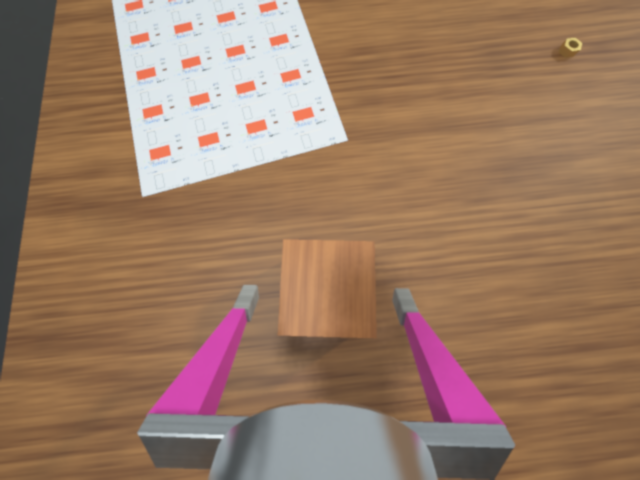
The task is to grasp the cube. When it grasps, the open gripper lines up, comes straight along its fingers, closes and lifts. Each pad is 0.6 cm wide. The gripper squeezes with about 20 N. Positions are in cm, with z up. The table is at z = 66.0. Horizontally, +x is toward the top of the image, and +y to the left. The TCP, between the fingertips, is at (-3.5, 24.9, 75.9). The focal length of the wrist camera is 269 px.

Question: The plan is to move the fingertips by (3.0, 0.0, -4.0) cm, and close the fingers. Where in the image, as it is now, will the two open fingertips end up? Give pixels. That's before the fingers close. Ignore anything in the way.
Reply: (274, 250) and (376, 252)

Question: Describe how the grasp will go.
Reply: It's held firmly, and lifts cleanly.

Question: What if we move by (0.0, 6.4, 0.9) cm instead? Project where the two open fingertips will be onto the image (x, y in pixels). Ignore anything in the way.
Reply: (128, 291) and (268, 294)

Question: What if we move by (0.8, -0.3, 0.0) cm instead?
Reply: (264, 276) and (397, 279)
